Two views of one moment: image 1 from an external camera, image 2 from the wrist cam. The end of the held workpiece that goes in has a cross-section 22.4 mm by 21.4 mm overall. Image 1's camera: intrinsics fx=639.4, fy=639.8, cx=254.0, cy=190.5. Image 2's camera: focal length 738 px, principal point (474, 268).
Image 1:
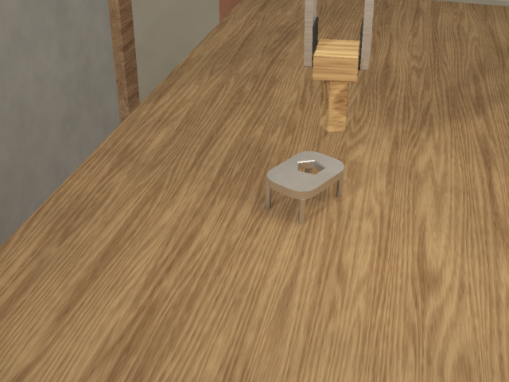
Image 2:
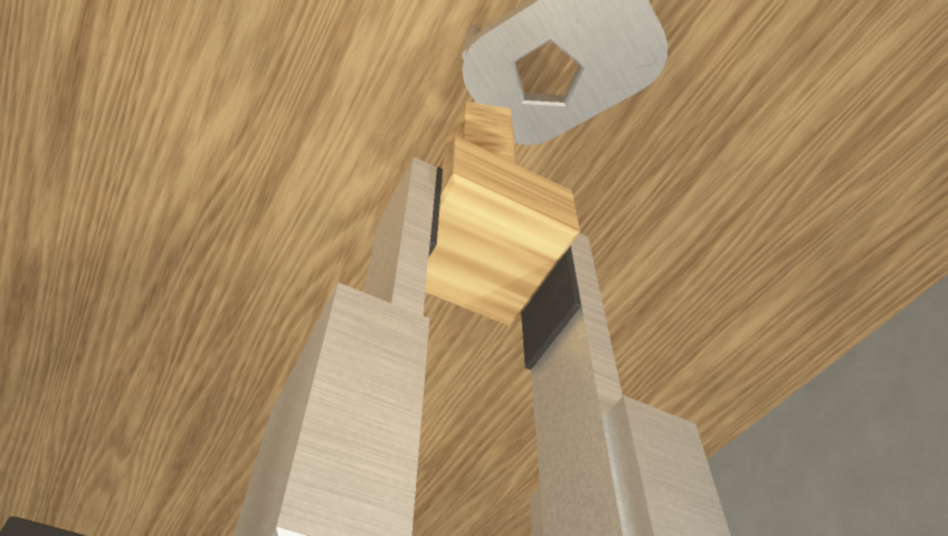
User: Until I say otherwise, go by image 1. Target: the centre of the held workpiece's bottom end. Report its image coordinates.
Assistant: (333, 125)
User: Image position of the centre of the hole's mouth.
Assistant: (310, 166)
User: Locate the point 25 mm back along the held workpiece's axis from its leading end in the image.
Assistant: (335, 97)
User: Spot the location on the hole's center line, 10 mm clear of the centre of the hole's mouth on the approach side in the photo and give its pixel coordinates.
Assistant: (310, 156)
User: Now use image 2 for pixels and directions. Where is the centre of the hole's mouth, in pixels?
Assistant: (546, 76)
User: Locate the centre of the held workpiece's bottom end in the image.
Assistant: (482, 133)
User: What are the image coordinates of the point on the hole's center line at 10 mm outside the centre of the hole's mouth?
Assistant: (547, 88)
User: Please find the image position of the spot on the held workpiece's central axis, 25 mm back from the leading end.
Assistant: (483, 172)
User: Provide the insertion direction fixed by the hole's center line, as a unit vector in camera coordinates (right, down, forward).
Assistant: [0.06, -0.62, 0.78]
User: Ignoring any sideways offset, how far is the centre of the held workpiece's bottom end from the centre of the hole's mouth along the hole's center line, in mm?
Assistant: 33.0 mm
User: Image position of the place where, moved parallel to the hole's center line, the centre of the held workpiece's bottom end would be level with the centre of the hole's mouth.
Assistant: (487, 88)
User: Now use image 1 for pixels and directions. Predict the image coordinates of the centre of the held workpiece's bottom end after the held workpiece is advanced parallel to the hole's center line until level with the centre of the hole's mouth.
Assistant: (330, 161)
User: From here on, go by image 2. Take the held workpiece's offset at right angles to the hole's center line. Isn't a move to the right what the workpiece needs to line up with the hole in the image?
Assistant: Yes
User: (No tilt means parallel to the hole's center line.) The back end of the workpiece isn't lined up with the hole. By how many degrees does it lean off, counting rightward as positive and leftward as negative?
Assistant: +3°
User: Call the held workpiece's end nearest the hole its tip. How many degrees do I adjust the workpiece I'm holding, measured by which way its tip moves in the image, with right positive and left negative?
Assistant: 3°
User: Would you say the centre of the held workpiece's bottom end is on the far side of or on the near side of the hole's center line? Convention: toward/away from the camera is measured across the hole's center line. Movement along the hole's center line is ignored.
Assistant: Far side
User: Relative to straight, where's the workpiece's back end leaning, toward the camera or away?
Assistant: It's leaning toward the camera.
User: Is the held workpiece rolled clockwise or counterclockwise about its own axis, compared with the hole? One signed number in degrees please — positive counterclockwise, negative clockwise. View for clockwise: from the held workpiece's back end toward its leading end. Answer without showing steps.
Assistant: +29
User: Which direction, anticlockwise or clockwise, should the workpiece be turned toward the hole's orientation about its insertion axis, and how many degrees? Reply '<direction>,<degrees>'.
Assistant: clockwise,29
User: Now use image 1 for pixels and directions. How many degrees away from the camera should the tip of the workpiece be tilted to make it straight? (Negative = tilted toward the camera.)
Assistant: -3°
